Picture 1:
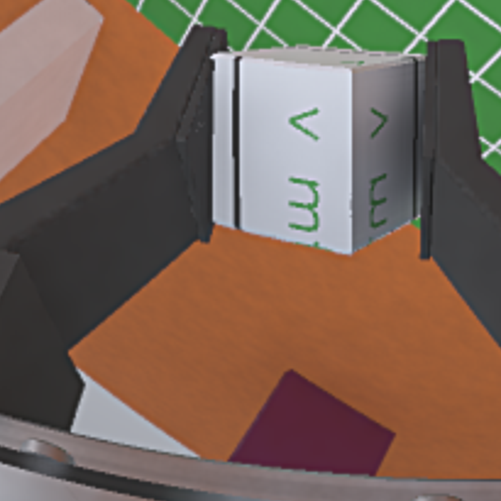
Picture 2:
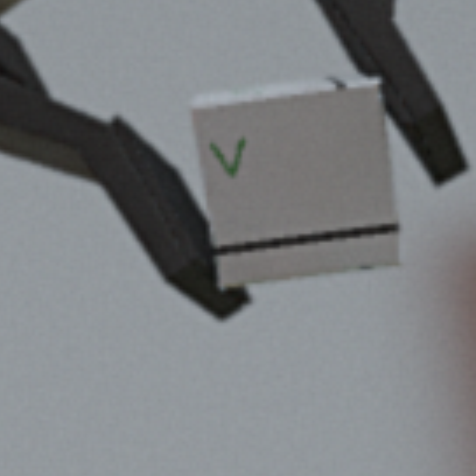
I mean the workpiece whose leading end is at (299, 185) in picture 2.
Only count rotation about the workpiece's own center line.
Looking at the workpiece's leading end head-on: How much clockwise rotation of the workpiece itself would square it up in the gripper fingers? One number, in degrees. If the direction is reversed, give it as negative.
-25.0

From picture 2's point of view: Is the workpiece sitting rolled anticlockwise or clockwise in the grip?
Clockwise
